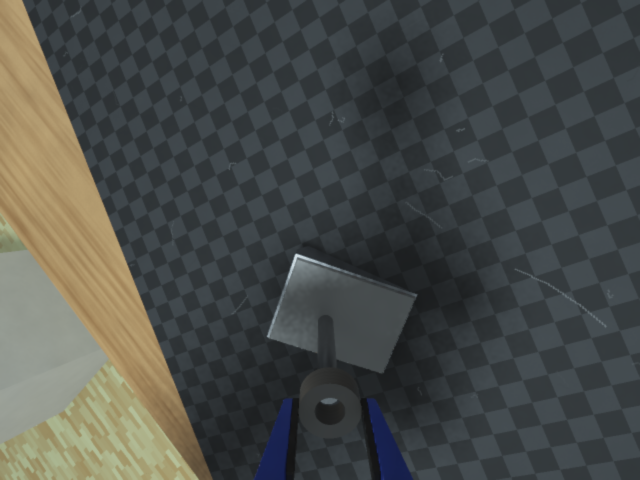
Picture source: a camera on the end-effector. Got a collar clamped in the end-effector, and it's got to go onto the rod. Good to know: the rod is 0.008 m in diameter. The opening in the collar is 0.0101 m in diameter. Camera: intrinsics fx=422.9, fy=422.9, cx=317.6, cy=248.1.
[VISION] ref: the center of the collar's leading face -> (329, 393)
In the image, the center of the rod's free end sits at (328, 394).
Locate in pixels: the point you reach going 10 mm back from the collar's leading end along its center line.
(330, 411)
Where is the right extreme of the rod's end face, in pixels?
(339, 394)
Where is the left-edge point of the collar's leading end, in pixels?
(299, 394)
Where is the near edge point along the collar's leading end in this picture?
(328, 366)
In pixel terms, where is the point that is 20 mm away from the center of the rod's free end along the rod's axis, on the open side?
(329, 431)
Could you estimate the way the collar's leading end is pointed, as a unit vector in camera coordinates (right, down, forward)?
[0.00, -0.26, 0.97]
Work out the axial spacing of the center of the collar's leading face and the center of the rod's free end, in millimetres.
8.0
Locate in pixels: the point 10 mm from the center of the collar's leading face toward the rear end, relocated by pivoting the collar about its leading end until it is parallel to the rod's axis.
(330, 411)
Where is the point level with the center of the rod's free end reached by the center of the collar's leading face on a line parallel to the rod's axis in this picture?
(328, 380)
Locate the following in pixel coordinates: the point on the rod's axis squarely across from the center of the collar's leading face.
(329, 408)
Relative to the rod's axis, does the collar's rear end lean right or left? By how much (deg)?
0.0°
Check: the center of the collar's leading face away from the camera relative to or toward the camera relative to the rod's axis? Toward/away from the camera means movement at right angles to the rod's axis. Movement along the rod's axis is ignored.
toward
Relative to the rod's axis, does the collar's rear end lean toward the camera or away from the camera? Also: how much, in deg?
0.0°
